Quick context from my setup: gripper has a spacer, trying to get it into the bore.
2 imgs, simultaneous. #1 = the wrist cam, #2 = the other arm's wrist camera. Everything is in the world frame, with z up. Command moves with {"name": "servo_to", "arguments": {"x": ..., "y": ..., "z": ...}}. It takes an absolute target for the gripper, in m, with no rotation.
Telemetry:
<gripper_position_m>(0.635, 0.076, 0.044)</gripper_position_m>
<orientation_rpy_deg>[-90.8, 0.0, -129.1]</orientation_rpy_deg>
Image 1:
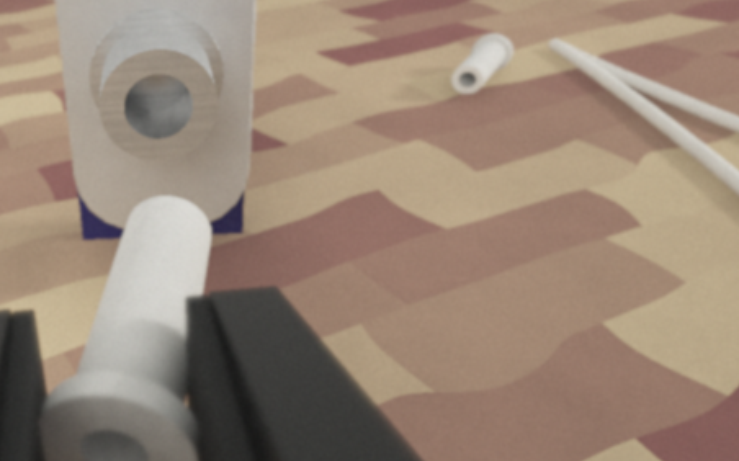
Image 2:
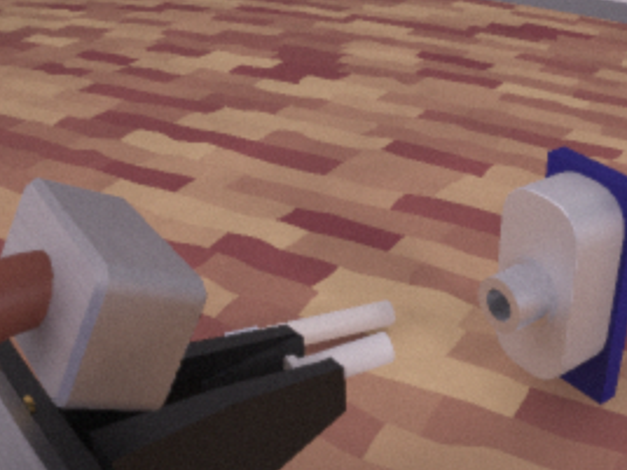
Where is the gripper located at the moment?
(0.635, 0.076, 0.044)
